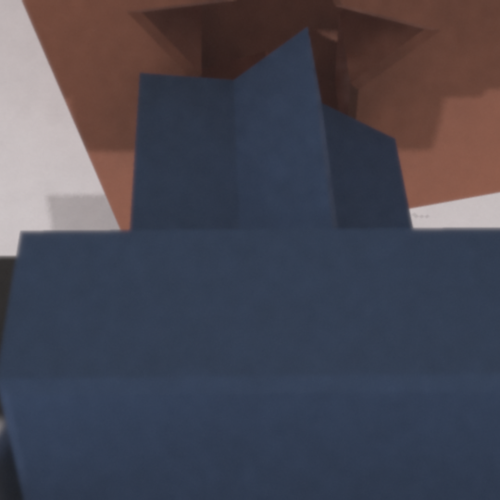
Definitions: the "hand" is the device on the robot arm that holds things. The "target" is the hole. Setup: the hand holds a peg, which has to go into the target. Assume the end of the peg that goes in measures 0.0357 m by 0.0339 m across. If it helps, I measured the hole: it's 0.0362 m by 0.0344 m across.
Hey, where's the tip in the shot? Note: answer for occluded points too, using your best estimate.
x=256, y=133
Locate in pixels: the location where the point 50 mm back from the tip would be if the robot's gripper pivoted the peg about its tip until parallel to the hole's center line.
x=274, y=441
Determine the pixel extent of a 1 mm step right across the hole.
7.7
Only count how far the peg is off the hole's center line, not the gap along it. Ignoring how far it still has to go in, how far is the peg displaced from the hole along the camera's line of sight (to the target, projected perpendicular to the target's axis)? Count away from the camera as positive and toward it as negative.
+10 mm
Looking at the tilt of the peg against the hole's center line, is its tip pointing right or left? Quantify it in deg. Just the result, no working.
0°
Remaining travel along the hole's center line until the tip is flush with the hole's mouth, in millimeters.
2 mm
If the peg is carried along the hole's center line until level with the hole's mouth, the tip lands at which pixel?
x=255, y=124
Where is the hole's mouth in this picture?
x=279, y=63
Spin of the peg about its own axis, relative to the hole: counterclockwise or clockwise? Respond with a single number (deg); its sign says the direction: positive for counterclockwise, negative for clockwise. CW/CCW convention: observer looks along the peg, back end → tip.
-14
